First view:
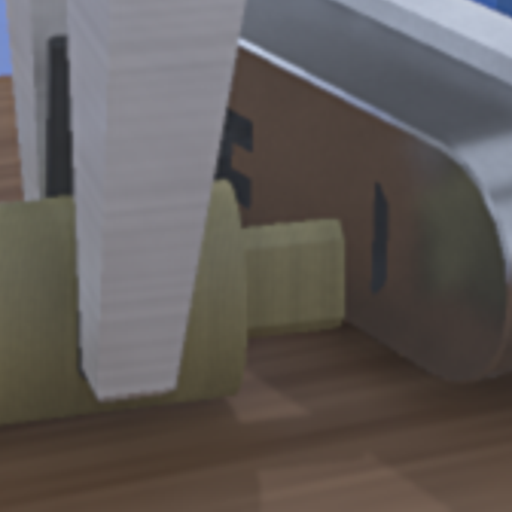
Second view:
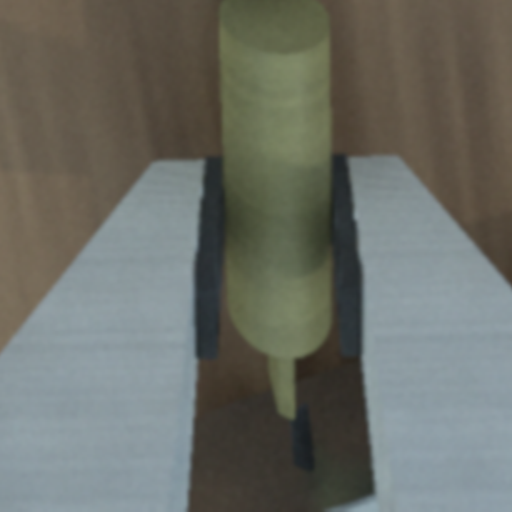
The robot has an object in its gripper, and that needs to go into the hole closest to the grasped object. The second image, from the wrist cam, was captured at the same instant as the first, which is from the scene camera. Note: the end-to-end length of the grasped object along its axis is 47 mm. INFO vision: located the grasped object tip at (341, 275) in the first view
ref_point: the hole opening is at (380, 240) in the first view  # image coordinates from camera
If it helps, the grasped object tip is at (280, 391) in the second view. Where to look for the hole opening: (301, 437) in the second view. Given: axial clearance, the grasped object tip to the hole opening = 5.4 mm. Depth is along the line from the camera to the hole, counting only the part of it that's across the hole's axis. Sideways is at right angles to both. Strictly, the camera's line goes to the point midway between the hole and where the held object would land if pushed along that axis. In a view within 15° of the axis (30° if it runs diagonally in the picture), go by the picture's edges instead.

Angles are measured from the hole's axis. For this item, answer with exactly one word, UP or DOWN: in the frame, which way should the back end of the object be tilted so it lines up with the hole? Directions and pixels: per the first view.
DOWN
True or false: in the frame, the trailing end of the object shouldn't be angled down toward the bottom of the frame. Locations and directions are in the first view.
False
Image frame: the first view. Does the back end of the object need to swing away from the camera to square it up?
No
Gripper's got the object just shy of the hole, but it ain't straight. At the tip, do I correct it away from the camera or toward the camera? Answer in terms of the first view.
Away
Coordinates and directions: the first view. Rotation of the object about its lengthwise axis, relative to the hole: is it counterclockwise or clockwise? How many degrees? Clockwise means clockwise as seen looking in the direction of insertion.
6° counterclockwise
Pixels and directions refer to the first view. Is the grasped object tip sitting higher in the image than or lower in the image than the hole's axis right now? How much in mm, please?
2 mm lower
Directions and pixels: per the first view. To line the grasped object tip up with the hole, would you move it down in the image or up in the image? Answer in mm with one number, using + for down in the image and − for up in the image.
-2
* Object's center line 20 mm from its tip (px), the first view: (150, 296)
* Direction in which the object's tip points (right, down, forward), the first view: [0.96, -0.04, 0.27]
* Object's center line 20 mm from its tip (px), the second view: (277, 239)
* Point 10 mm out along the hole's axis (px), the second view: (274, 369)
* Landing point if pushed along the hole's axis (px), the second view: (294, 427)
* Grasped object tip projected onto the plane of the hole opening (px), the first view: (383, 263)
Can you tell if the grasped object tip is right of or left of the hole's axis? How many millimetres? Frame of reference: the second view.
0 mm
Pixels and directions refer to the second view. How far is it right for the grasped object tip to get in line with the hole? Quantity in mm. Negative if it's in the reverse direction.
0
